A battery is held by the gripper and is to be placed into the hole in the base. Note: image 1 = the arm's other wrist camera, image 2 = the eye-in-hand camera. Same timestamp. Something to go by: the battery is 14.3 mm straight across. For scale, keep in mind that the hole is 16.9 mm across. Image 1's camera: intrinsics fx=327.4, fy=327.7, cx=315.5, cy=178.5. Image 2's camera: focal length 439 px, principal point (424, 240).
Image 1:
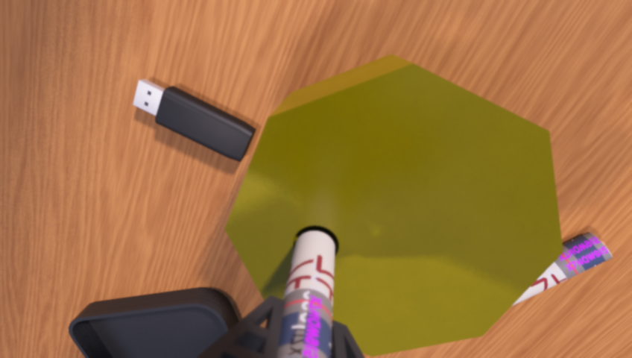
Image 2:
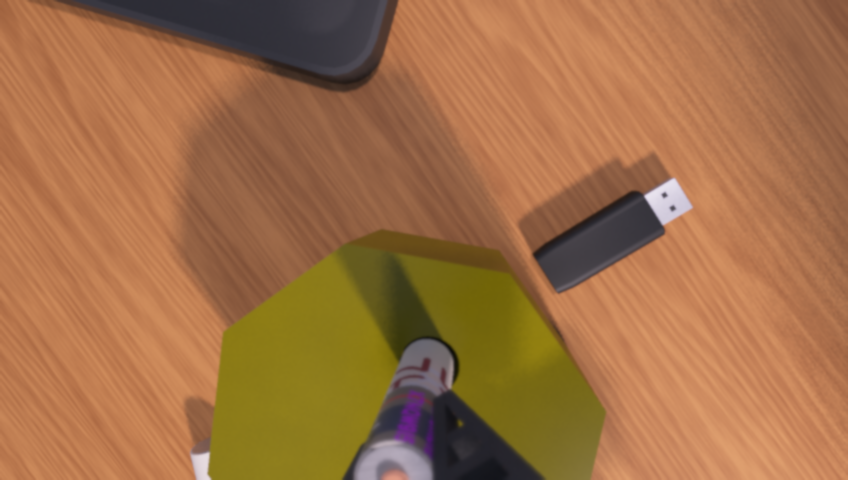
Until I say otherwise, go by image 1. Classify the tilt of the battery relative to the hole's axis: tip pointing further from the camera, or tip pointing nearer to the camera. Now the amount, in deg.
0°

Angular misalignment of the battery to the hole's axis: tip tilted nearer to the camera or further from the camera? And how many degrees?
0°
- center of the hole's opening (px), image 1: (315, 245)
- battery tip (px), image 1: (315, 247)
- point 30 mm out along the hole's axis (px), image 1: (307, 308)
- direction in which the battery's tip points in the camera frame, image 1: [0.08, -0.40, 0.91]
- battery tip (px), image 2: (427, 363)
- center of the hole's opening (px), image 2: (429, 365)
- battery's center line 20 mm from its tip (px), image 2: (418, 397)
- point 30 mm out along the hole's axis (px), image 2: (415, 421)
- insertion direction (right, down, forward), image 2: [0.11, -0.11, 0.99]
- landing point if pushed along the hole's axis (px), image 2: (427, 363)
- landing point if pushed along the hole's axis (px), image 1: (315, 246)
